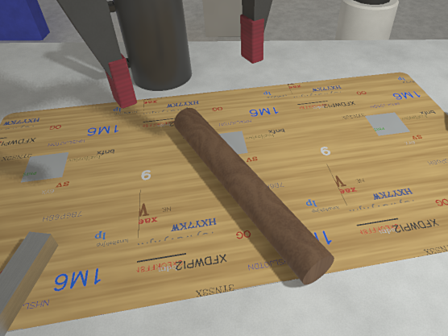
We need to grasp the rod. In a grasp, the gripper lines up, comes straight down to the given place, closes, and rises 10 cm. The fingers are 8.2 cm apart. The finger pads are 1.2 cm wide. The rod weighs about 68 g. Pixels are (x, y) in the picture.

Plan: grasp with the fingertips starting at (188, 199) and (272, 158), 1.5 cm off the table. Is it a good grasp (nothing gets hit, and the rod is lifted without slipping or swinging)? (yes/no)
yes
